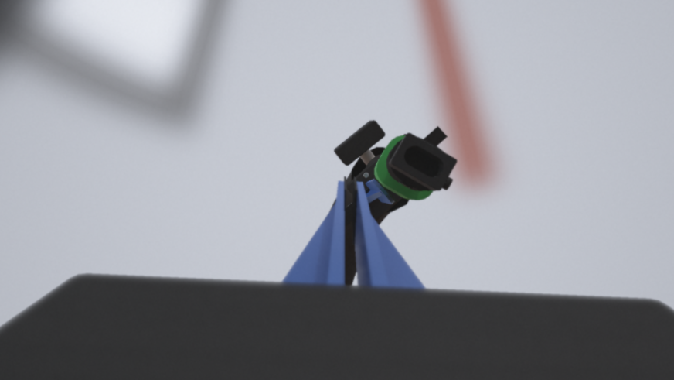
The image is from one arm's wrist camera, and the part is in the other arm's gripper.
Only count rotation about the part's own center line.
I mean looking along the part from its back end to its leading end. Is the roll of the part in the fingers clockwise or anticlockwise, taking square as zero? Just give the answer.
Clockwise

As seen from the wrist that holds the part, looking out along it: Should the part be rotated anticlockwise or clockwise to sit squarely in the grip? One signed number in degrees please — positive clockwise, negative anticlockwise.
-18

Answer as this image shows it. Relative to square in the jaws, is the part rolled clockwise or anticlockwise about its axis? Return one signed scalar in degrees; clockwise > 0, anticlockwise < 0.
-18
